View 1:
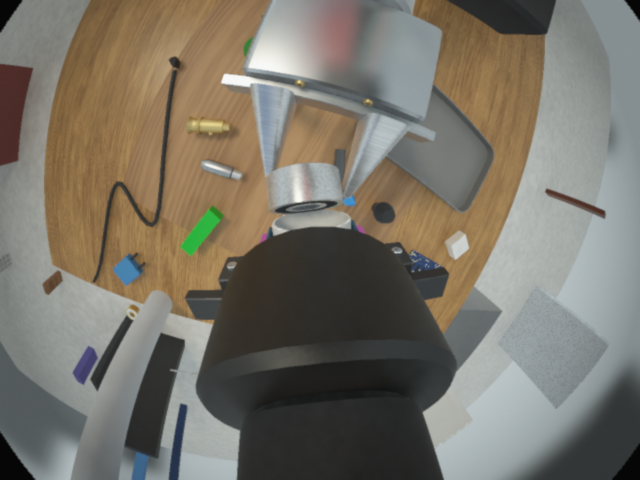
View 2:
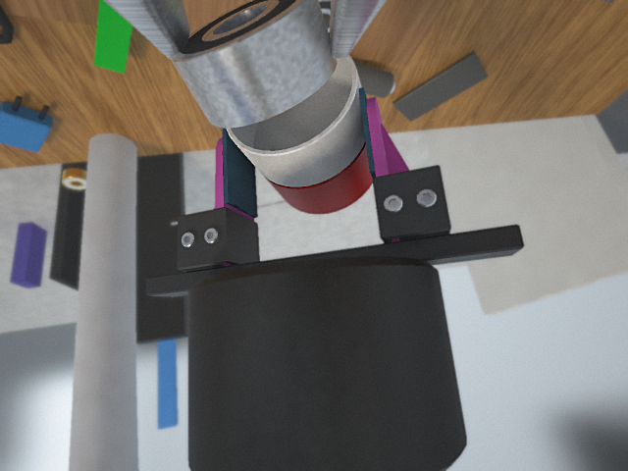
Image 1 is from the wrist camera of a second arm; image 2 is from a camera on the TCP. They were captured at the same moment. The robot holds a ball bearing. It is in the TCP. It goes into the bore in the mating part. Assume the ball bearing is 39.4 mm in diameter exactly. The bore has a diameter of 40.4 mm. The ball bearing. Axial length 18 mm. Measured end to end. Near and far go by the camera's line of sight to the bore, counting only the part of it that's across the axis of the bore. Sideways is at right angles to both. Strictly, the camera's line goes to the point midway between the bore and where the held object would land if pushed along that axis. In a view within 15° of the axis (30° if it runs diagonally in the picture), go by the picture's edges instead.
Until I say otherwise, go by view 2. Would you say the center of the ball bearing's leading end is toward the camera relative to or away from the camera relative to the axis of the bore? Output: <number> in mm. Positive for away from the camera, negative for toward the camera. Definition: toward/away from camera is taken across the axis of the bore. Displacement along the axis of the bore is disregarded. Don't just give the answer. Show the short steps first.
View 2: leading end at [270, 86], bore at [286, 93]
View 1: leading end at [306, 207], bore at [311, 218]
Let g be the gap along the axis, d the offset away from view 2's camera, and s the offset to the right in view 2
s ≈ -3.2 mm
In view 2 it looks 3.9 mm out along the axis: 0.75 g + 0.66 d + 0.01 s = 3.9
In view 1 it looks 6.2 mm out along the axis: 0.97 g + 0.24 d + 0.1 s = 6.2
Solving: g = 7.3 mm, d = -2.3 mm
=> -2.3

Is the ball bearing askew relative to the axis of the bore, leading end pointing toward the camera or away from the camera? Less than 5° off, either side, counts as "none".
Toward
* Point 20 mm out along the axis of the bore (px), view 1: [308, 182]
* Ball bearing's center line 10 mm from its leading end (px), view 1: [304, 189]
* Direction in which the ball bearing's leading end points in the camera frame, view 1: [0.13, 0.99, -0.04]
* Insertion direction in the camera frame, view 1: [0.06, 0.95, 0.32]
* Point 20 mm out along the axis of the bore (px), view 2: [256, 38]
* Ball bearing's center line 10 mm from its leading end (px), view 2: [253, 51]
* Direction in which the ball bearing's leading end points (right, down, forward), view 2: [0.35, 0.67, 0.66]
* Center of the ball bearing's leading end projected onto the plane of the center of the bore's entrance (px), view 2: [280, 104]
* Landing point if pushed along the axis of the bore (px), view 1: [307, 220]

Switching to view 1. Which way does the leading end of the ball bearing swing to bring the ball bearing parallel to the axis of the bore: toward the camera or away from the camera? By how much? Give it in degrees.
21° away
